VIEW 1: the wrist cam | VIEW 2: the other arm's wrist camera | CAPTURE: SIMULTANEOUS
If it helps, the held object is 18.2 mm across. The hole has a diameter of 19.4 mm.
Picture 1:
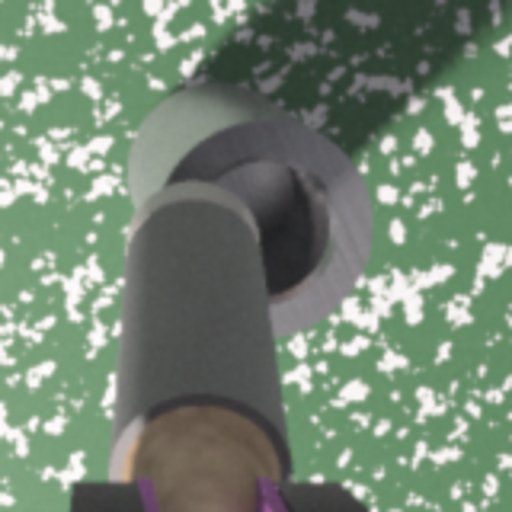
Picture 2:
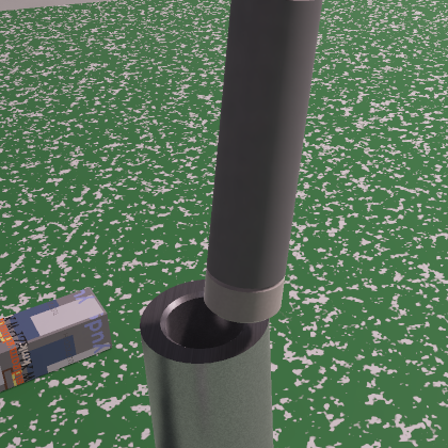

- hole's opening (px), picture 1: (262, 231)
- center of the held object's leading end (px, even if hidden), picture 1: (192, 243)
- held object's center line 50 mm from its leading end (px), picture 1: (197, 386)
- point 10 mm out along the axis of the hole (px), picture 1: (272, 243)
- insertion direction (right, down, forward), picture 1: [0.00, -0.27, 0.96]
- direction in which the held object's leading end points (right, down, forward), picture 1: [0.07, -0.41, 0.91]
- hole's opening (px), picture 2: (204, 318)
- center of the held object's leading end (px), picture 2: (242, 303)
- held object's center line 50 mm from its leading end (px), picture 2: (265, 99)
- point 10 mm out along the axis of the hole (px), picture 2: (201, 285)
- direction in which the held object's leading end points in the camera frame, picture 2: [-0.11, 0.92, 0.37]
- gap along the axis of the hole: 8 mm
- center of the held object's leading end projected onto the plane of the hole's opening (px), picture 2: (243, 330)
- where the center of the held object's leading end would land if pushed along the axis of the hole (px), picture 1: (187, 233)

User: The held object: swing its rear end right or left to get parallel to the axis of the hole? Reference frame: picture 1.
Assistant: right

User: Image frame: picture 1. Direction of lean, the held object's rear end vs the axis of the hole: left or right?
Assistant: left

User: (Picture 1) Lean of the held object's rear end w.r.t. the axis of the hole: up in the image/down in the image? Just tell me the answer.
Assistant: down

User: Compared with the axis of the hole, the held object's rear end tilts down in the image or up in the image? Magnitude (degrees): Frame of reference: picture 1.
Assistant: down, 9°

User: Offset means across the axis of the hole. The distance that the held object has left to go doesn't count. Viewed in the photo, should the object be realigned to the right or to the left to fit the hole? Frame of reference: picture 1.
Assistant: Right

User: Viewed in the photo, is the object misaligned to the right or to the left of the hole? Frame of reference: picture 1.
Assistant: Left

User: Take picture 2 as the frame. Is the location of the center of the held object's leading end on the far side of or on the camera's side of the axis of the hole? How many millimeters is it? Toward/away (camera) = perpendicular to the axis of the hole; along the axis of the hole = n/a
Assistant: camera's side, 6 mm

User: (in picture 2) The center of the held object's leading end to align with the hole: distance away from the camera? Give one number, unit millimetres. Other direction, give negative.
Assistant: 6
